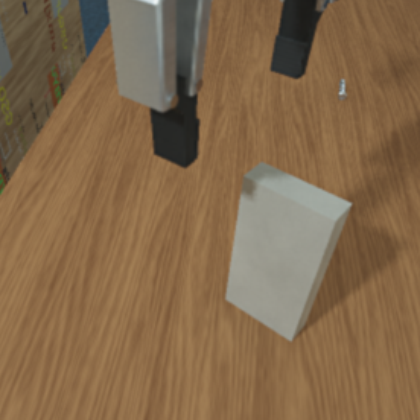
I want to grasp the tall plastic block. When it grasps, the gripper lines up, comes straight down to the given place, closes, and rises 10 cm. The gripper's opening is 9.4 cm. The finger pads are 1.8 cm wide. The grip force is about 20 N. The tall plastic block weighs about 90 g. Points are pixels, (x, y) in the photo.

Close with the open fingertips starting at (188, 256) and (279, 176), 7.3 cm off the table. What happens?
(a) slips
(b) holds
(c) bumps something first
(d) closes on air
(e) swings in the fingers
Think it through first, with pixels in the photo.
Way in: clear.
The fingers overlap it by 3.3 cm from their tips.
Width at the pads: 1.7 cm
Once gripped, the pads press on it head-on.
Weight: about 90 g
Center of mass: (277, 259), 2.6 cm horizontally from the middle of where it's gripped
The pads can hold that.
Answer: b
